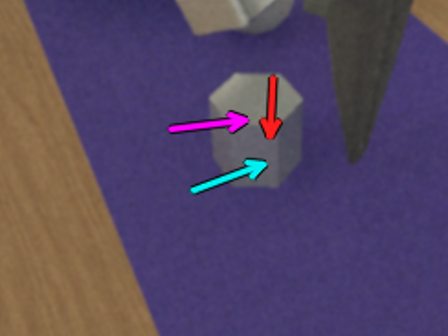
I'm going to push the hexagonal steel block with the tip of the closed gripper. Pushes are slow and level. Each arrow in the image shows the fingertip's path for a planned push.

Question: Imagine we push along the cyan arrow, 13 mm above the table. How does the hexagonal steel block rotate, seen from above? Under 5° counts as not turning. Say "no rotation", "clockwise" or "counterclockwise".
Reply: counterclockwise
